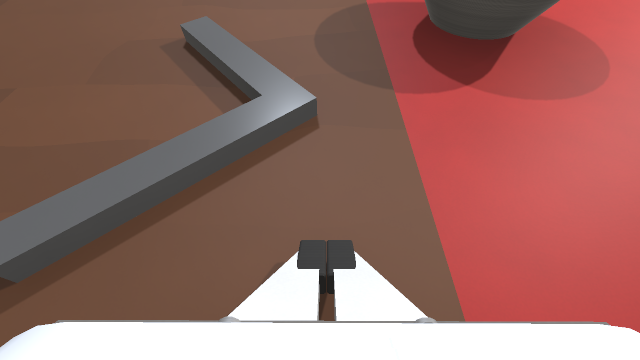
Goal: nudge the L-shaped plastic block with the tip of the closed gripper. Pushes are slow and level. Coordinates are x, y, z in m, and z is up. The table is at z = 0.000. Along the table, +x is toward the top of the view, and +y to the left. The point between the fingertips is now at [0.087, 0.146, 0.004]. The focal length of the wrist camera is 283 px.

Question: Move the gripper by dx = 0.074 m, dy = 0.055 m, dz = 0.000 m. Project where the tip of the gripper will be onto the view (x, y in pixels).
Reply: [219, 115]

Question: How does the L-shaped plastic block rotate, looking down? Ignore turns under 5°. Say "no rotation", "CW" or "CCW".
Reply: no rotation
